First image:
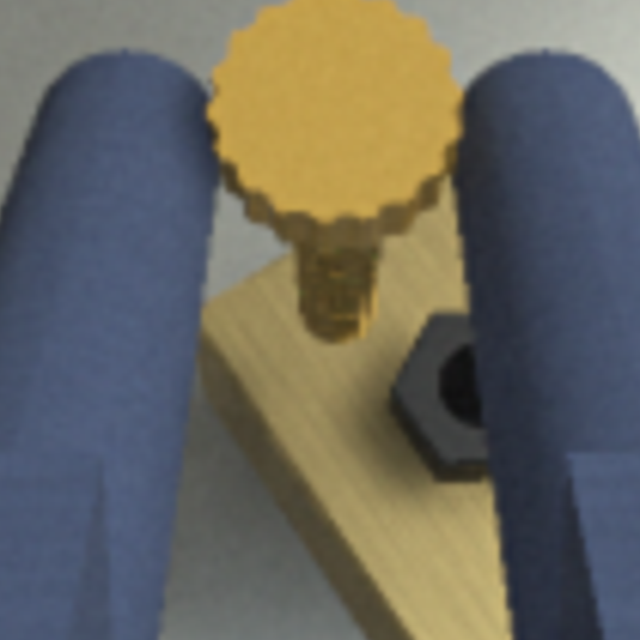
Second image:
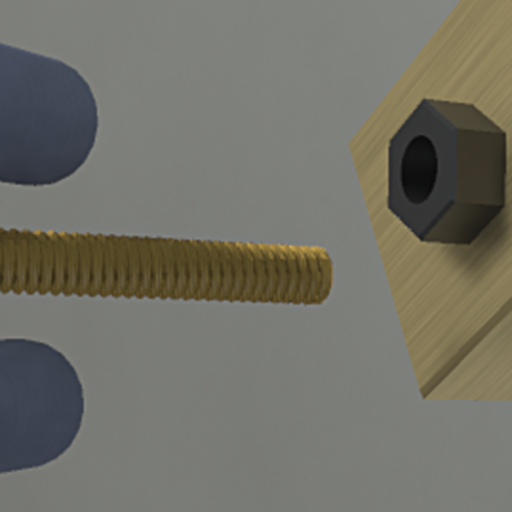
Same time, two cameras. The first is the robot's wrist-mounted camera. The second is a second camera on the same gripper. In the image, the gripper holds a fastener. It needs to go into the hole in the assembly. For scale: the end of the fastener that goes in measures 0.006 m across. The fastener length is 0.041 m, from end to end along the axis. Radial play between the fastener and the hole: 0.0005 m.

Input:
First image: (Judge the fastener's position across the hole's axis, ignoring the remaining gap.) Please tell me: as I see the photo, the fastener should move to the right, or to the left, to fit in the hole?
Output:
To the right
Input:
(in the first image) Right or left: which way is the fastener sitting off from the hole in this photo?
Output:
left
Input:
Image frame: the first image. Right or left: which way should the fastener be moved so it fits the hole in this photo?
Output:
right
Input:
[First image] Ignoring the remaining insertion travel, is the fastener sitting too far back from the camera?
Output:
Yes.
